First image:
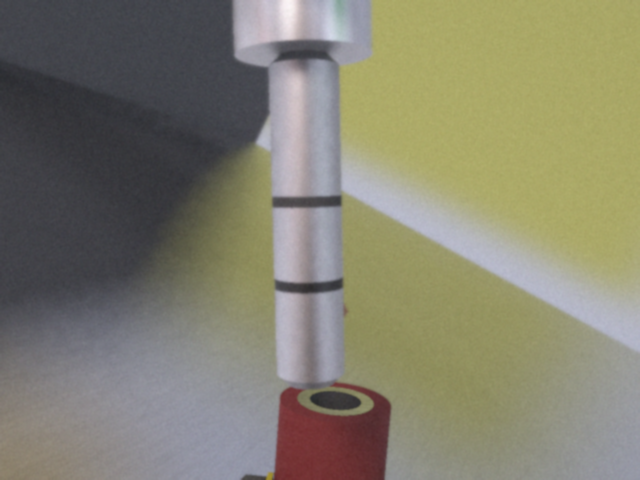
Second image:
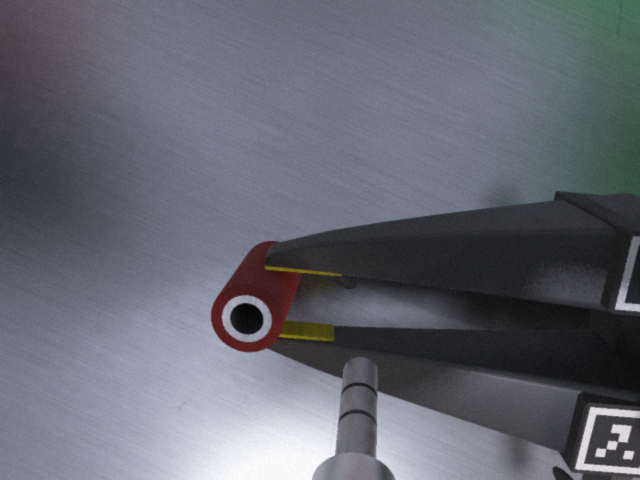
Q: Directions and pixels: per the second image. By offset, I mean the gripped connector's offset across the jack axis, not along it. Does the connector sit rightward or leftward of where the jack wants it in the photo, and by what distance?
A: Rightward, 24.2 mm
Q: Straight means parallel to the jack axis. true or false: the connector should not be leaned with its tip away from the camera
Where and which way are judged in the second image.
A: false
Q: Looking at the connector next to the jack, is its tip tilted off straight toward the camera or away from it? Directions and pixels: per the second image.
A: Its tip is tilted off toward the camera.
